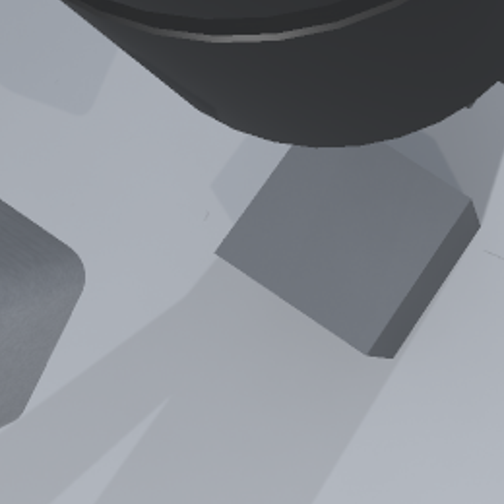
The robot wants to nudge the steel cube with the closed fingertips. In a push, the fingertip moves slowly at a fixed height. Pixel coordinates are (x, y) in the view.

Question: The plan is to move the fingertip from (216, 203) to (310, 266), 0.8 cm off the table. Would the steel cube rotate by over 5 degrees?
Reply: Yes
